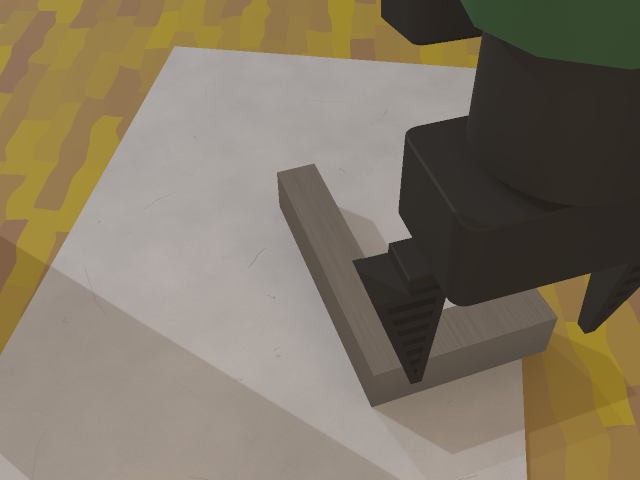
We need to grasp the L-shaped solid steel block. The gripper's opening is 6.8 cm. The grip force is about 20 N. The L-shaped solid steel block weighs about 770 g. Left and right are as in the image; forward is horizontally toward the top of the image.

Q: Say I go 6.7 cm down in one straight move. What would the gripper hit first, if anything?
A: The table
